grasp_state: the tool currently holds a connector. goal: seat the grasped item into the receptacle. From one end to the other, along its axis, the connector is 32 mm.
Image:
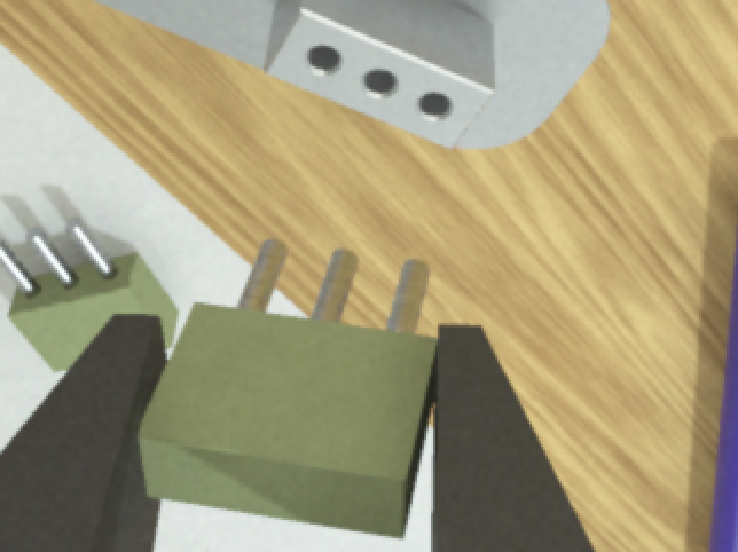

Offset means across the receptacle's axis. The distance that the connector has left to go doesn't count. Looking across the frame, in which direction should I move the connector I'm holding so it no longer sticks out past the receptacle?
To the right.

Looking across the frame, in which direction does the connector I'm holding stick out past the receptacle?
To the left.

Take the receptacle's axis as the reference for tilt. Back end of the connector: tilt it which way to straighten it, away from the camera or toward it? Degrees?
Away from the camera, 4°

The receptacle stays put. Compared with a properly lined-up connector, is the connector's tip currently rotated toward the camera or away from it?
The tip is rotated 4° away from the camera.

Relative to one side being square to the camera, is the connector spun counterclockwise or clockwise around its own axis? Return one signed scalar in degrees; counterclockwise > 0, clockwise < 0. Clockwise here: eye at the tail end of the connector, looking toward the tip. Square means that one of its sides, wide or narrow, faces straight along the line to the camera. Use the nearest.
13

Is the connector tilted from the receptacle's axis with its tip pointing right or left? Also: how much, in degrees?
right, 9°

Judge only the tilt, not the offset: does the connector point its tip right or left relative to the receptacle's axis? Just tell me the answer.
right

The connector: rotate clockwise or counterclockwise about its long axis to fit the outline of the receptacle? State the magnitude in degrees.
clockwise, 27°
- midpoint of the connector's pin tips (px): (345, 259)
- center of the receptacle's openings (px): (379, 83)
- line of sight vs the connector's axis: 44°
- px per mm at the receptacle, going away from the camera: 6.0
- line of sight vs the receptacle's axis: 40°
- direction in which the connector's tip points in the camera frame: [0.17, -0.59, 0.79]
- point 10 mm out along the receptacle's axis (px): (375, 135)
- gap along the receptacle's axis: 31.4 mm
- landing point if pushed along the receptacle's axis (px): (360, 78)
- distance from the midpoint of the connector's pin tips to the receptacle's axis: 2.6 mm
